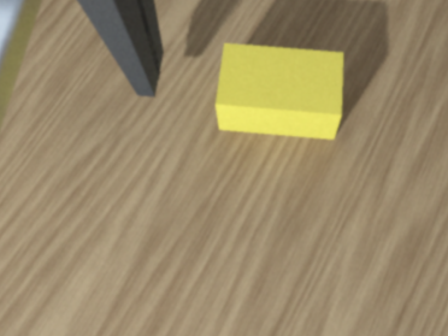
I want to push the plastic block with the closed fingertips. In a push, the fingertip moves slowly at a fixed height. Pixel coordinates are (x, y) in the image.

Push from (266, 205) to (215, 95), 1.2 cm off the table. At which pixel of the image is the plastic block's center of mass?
(279, 92)

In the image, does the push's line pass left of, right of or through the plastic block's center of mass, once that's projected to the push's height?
Left of it

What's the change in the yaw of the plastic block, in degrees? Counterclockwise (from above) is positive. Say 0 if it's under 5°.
-32
